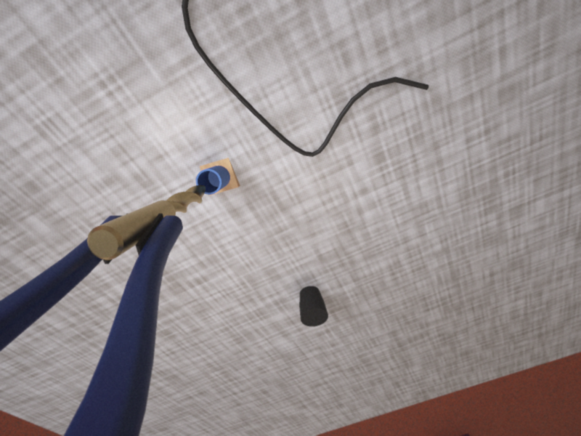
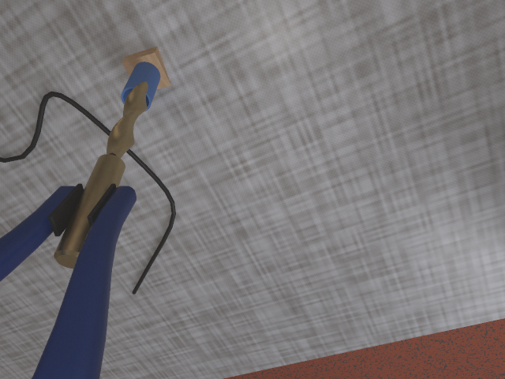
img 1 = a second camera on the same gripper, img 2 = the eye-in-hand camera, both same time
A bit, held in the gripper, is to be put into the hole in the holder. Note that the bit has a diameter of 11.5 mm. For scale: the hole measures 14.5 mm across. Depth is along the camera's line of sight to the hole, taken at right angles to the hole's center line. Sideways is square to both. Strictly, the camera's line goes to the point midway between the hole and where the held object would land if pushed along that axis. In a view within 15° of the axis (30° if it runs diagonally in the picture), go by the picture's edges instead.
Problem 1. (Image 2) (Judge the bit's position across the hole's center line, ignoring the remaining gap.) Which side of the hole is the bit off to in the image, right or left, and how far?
Right, 1.0 mm
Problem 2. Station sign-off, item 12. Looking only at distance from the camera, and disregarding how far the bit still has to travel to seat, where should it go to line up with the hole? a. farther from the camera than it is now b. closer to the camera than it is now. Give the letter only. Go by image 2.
a
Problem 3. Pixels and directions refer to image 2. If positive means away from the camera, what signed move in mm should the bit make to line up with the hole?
+9.1 mm
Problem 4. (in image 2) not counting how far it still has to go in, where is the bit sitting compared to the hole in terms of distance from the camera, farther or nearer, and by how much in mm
nearer, 9.1 mm
